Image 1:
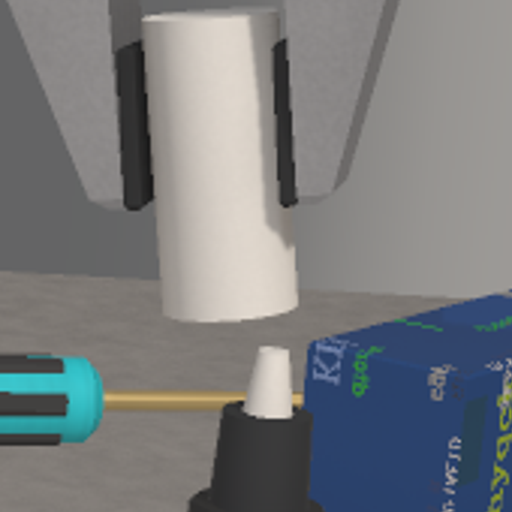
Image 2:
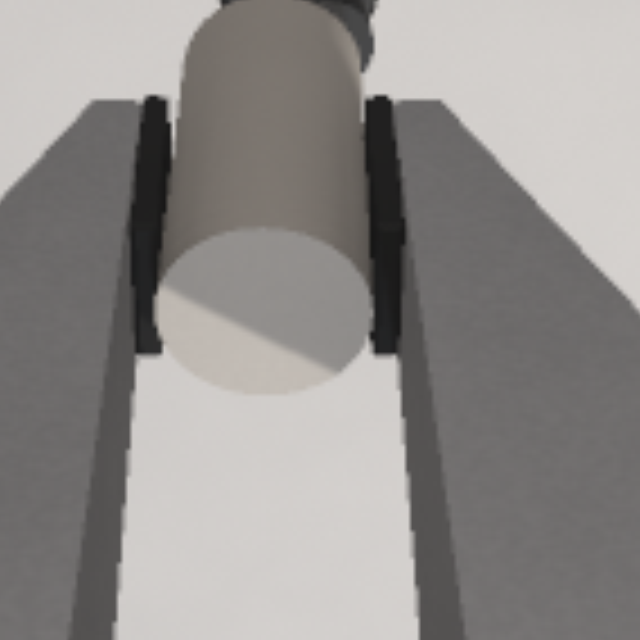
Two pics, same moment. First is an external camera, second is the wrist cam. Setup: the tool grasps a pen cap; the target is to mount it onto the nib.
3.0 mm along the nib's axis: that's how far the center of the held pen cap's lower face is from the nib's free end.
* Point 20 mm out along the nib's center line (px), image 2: (377, 212)
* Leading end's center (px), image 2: (272, 70)
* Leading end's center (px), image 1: (230, 310)
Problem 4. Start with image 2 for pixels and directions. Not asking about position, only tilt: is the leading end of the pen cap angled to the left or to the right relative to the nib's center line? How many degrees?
9° right
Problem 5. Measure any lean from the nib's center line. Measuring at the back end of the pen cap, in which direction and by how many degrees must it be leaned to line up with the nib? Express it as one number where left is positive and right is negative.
-9°
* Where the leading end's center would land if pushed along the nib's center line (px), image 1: (228, 336)
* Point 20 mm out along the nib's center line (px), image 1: (291, 178)
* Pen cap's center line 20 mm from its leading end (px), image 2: (267, 200)
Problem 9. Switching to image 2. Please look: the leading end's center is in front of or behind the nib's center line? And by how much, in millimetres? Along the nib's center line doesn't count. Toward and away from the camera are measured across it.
6 mm in front
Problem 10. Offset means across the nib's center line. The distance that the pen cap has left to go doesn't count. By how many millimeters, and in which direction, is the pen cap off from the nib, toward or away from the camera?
6 mm toward the camera
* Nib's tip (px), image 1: (273, 350)
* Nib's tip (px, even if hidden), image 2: (333, 88)
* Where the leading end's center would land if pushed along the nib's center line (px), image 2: (267, 53)
